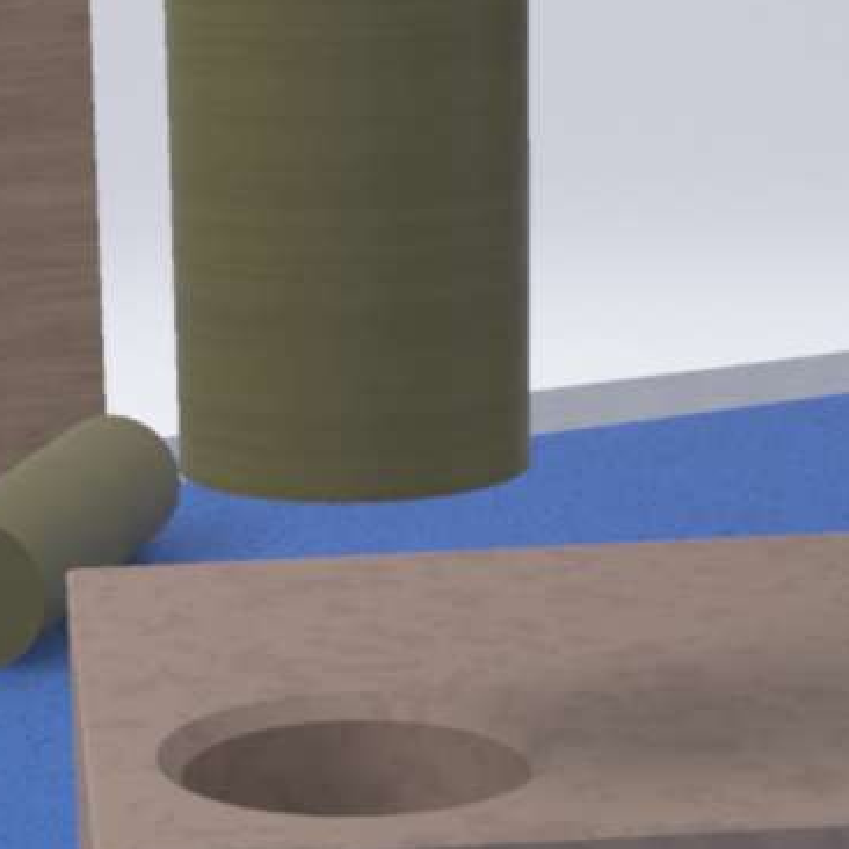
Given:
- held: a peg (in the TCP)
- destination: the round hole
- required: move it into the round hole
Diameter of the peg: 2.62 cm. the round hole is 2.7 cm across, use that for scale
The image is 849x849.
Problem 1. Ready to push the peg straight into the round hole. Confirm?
Yes. It's lined up and straight, so push it straight in.
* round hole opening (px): (354, 750)
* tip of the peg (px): (353, 464)
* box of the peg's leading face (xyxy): [179, 428, 529, 503]
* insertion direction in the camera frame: [0.03, 0.97, 0.24]
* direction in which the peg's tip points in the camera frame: [0.03, 0.97, 0.24]
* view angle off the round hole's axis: 72°
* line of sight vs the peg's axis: 78°

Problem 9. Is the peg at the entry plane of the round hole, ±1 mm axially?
no
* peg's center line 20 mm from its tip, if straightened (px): (348, 196)
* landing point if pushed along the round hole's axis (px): (359, 750)
